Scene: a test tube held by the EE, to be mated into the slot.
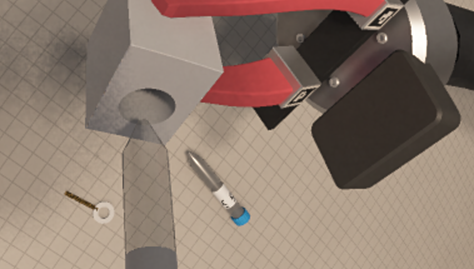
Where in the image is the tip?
(143, 122)
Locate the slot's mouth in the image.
(147, 107)
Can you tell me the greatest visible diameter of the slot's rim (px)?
57
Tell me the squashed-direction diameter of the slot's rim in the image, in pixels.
36
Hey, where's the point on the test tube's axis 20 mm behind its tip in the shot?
(146, 183)
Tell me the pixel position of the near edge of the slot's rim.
(145, 88)
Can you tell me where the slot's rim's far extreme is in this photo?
(148, 124)
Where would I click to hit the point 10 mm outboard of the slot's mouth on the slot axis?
(149, 135)
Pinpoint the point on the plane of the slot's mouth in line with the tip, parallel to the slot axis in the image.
(142, 109)
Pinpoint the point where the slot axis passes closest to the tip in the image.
(148, 120)
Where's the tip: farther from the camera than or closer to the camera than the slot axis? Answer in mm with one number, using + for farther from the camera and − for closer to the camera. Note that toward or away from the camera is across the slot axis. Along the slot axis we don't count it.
1
